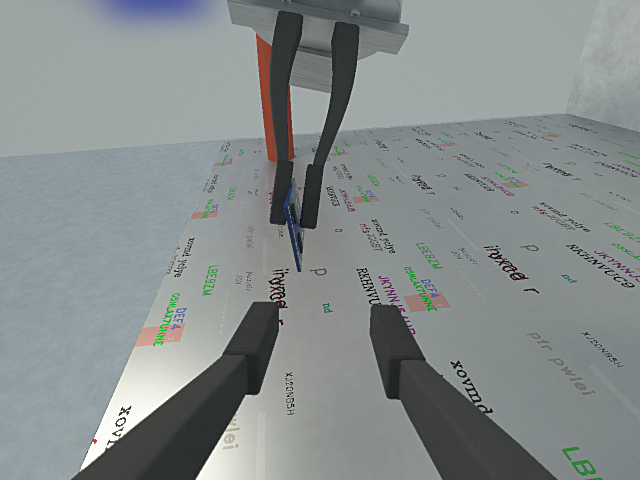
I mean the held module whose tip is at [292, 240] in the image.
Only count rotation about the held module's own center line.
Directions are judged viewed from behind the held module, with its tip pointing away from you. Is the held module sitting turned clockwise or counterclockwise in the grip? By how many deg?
Clockwise, 18.6 degrees
